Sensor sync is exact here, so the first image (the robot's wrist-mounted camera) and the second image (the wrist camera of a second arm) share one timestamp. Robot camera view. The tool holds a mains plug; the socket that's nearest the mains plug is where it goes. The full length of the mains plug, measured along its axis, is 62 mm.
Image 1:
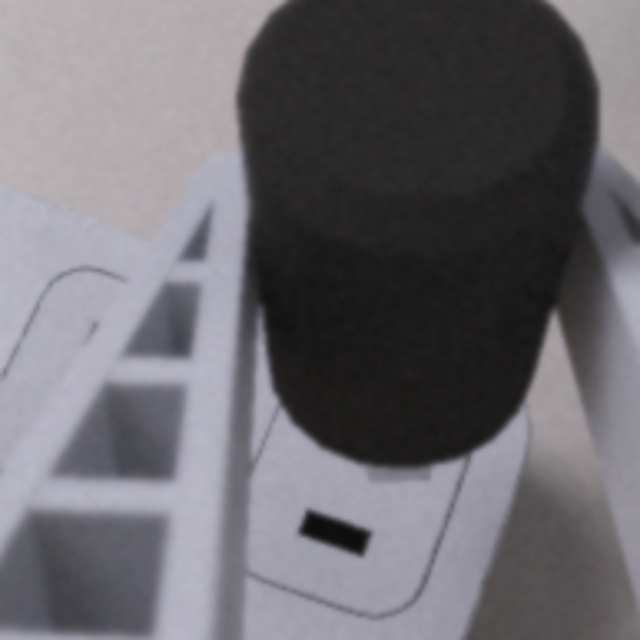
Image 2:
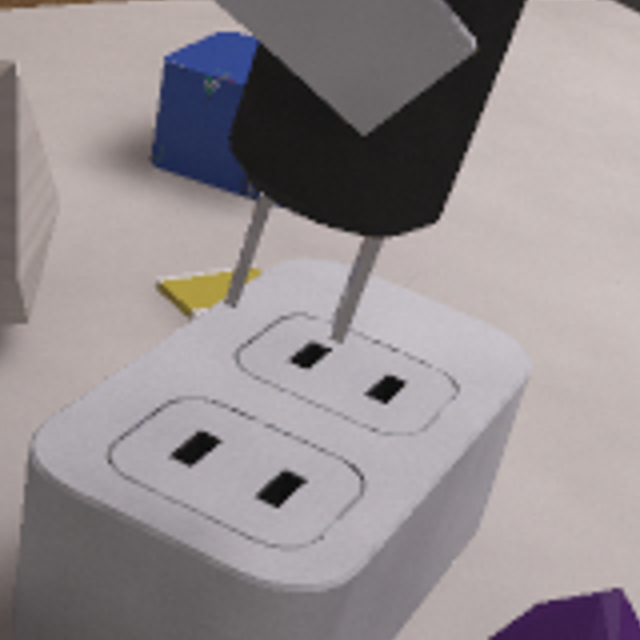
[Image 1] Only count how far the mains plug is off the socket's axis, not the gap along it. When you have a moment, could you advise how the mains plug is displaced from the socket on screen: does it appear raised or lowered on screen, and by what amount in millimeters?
Raised, 2.0 mm
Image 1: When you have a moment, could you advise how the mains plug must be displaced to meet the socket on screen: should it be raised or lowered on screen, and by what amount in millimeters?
Lowered, 2.0 mm
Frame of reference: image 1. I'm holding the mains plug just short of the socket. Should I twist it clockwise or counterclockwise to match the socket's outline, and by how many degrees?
Clockwise, 22 degrees.
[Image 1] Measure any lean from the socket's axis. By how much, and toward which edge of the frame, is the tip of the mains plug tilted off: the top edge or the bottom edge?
7° toward the bottom edge
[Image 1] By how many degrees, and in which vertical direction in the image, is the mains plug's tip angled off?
7° down
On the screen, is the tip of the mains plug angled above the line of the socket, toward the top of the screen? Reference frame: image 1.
No
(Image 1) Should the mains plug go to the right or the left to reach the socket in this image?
The left
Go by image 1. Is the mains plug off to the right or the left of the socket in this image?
The right
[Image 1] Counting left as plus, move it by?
4.1 mm
